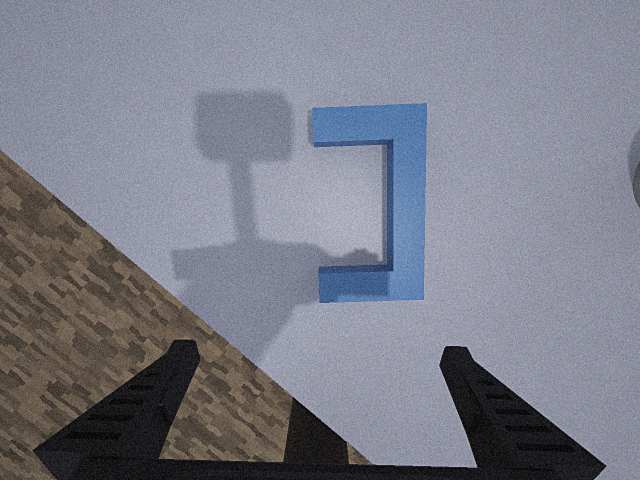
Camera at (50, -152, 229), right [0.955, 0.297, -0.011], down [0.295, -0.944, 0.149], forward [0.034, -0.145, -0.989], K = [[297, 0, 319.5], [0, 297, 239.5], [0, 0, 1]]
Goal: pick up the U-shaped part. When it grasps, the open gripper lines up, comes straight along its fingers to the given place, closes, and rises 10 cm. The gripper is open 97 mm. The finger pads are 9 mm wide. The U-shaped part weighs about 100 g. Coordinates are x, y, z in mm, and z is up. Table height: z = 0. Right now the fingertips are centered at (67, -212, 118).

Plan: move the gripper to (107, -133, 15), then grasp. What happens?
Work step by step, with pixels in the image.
Open fingertips: (340, 192) and (477, 194)
Their height above the table: 15 mm
Way in: clear.
The fingers overlap it by 8 mm from their tips.
Width at the pads: 22 mm
Once gripped, the pads press on it head-on.
Weight: about 100 g
Center of mass: (382, 207)
The pads can hold that.
Answer: It's held firmly, and lifts cleanly.

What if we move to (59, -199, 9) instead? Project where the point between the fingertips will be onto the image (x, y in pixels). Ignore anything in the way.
(317, 258)

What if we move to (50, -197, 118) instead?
(289, 306)
